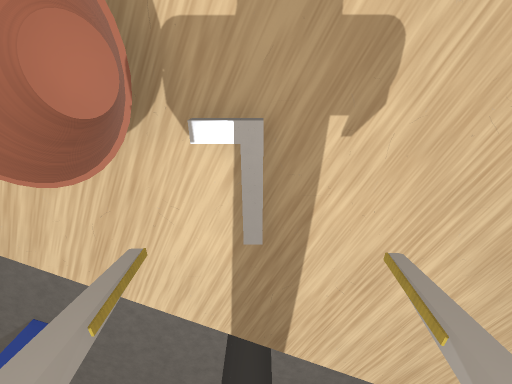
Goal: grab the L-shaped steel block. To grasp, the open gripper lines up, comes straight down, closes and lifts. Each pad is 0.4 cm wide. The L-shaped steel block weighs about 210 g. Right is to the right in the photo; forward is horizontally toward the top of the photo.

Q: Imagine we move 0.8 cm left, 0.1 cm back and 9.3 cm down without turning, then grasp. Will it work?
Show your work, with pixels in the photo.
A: Open fingertips: (188, 175) and (318, 176)
Their height above the table: 1.3 cm
Way in: clear.
Between the pads: nothing. They close 0.2 cm short of it.
Answer: No.
